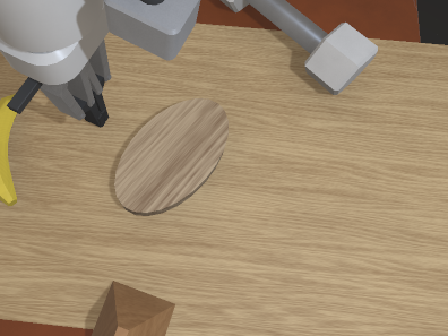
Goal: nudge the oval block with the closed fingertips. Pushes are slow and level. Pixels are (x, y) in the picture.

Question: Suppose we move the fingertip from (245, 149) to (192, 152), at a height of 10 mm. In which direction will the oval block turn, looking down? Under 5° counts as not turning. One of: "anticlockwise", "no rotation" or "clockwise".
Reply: no rotation
